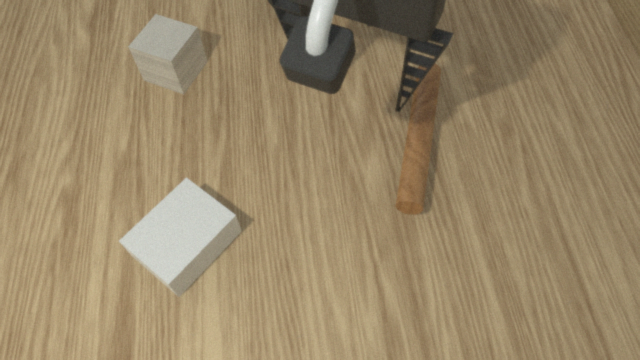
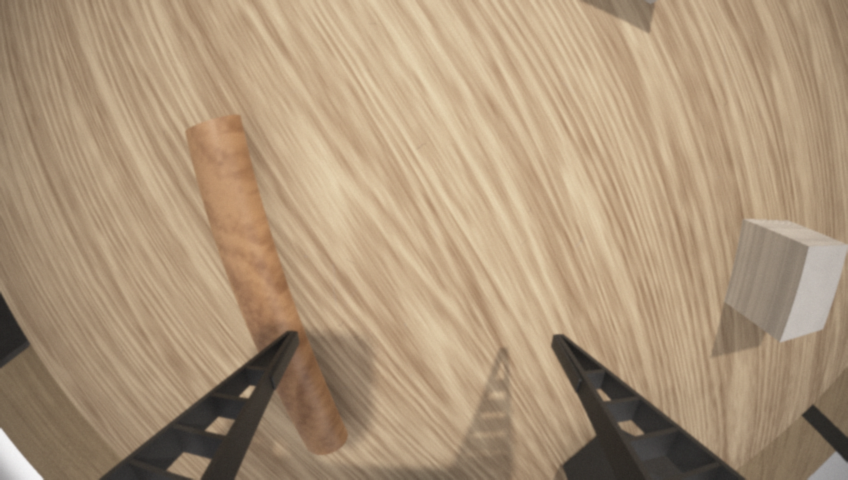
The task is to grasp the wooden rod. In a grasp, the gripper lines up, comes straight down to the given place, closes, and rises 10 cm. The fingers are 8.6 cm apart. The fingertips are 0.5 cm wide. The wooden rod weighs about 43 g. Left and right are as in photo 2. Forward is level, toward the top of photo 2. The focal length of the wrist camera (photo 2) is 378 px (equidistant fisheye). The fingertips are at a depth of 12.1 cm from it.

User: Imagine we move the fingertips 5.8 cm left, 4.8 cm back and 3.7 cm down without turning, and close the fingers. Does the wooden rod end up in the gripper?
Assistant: Yes

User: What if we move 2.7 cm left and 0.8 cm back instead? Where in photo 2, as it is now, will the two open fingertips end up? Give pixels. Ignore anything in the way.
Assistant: (235, 350) and (474, 362)

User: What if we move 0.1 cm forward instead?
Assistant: (298, 335) and (552, 338)

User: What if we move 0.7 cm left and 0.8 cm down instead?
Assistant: (287, 324) and (526, 329)
